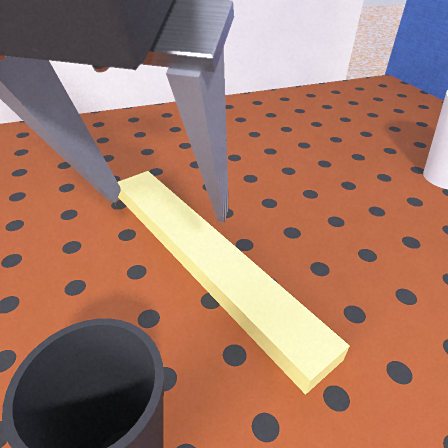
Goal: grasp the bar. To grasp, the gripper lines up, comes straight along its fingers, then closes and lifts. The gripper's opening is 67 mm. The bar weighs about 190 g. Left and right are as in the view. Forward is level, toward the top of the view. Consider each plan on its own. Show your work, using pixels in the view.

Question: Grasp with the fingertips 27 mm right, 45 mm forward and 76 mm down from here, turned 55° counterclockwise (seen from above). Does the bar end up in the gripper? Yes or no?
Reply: Open fingertips: [180, 263] and [242, 228]
Their height above the table: 29 mm
Way in: clear.
Between the pads: nothing. They close 8 mm short of it.
Answer: No

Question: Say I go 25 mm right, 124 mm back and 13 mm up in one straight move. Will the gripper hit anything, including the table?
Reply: Path of the gripper's tip: [167, 205] to [196, 401]
Height above the table: 105 mm to 118 mm
Nothing is in the way.
Answer: No.

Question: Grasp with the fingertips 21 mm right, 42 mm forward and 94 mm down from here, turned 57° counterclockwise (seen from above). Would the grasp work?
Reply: Open fingertips: [174, 281] and [234, 244]
Their height above the table: 11 mm
Way in: clear.
The fingers overlap it by 12 mm from their tips.
Width at the pads: 41 mm
Once gripped, the pads press on it head-on.
Weight: about 190 g
Center of mass: [206, 253]
The pads can hold that.
Answer: Yes.

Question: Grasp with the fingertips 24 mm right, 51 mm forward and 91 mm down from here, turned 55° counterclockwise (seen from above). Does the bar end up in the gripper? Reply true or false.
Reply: Open fingertips: [179, 269] and [238, 235]
Their height above the table: 14 mm
Way in: clear.
The fingers overlap it by 8 mm from their tips.
Width at the pads: 39 mm
Once gripped, the pads press on it head-on.
Weight: about 190 g
Center of mass: [206, 253]
The pads can hold that.
Answer: true

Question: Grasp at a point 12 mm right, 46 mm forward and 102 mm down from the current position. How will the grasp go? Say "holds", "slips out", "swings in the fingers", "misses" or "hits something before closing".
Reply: Open fingertips: [162, 257] and [233, 272]
Their height above the table: 2 mm
Way in: a finger hits the bar at [234, 270].
Answer: hits something before closing
